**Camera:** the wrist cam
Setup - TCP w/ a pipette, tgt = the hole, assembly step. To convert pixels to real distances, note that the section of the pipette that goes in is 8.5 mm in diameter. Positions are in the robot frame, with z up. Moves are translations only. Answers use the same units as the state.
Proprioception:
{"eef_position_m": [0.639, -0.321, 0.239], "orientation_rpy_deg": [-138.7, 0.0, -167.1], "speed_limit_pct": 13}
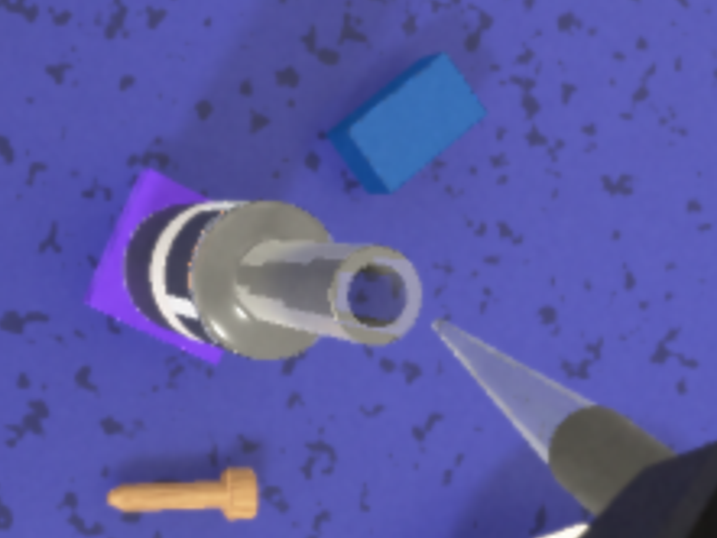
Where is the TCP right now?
[0.639, -0.321, 0.239]
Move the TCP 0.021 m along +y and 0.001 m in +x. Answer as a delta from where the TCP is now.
[0.001, 0.021, 0.000]
